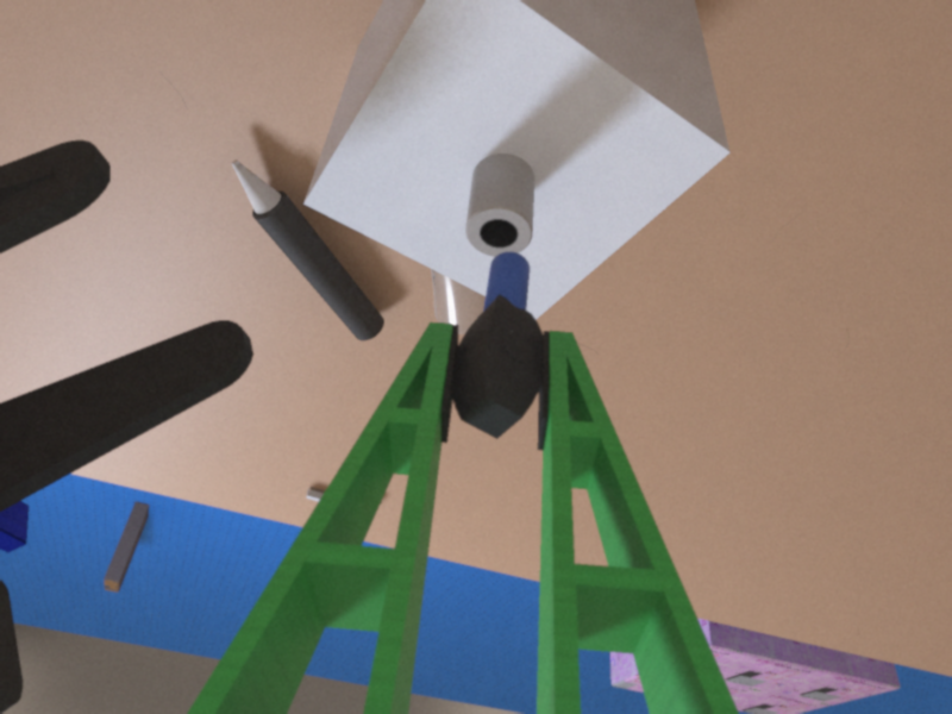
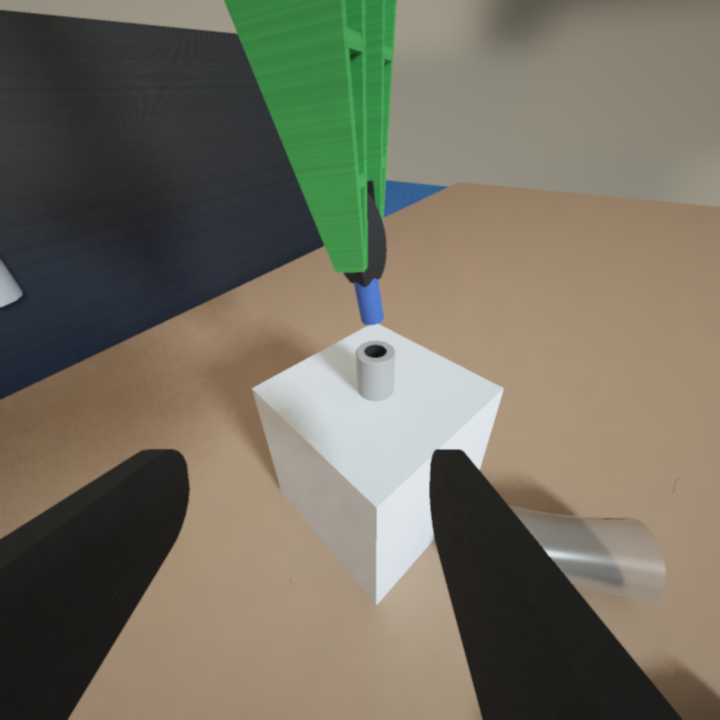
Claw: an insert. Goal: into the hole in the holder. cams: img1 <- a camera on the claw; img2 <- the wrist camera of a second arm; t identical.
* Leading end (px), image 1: (510, 267)
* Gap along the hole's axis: 1.15 cm
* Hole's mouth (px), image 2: (375, 351)

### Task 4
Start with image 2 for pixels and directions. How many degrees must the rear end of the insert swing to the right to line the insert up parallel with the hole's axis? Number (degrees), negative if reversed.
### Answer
8
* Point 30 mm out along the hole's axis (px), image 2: (375, 274)
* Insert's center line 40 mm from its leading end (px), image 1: (492, 413)
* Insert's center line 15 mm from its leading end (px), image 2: (365, 280)
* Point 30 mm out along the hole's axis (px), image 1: (489, 341)

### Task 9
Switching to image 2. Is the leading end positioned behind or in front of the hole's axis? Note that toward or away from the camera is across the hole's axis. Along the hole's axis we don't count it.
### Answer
Behind
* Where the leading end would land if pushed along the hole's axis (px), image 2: (372, 346)
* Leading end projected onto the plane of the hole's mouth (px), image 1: (512, 228)
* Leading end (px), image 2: (372, 319)
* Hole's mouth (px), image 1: (498, 233)

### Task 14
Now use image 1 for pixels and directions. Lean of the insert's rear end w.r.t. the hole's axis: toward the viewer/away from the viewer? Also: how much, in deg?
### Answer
Toward, 8°

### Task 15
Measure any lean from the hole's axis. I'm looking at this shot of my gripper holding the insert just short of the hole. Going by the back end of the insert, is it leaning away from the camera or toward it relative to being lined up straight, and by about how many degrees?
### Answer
Toward the camera, 8°
